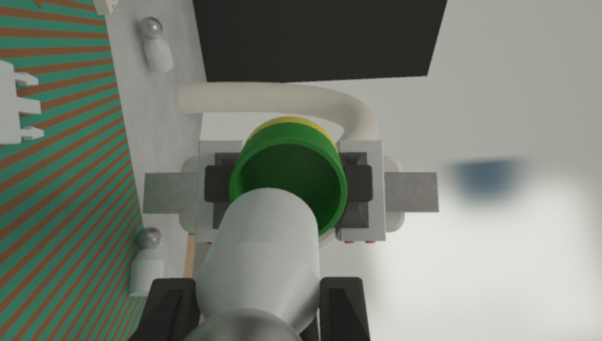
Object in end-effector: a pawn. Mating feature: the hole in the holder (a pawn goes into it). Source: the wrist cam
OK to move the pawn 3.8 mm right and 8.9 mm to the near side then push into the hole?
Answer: Yes. It's already straight, so go ahead.

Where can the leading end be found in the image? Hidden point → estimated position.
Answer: (269, 230)

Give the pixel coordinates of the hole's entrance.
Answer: (288, 194)

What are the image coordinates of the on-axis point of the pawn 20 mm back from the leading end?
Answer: (261, 278)

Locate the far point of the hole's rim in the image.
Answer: (282, 239)

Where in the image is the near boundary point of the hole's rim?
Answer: (293, 144)

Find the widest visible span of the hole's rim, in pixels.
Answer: 106

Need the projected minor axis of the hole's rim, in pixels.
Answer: 96

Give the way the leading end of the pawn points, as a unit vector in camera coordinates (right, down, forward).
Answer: [0.01, -0.35, 0.94]

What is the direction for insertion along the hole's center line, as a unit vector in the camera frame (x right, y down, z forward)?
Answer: [-0.02, -0.35, 0.94]

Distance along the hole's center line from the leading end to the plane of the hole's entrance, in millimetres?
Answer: 5.0 mm

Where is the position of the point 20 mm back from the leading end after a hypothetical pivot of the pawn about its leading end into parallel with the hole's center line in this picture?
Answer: (263, 278)

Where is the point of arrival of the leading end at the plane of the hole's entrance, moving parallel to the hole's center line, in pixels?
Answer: (271, 221)

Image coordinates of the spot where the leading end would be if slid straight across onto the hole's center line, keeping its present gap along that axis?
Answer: (287, 202)
